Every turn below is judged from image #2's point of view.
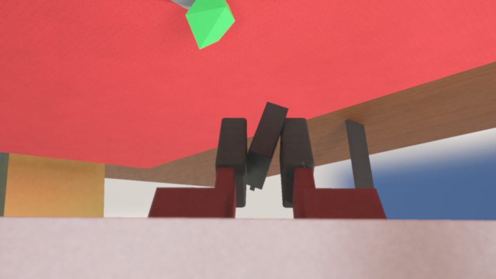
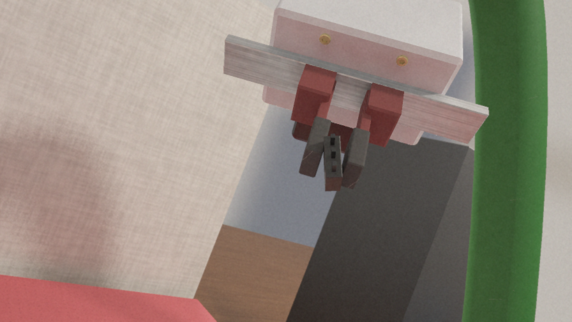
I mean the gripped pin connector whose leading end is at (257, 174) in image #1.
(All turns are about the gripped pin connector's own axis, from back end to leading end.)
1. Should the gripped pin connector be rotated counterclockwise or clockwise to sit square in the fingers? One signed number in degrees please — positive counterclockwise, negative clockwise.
-17.7
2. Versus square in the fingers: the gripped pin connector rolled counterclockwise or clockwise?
Counterclockwise
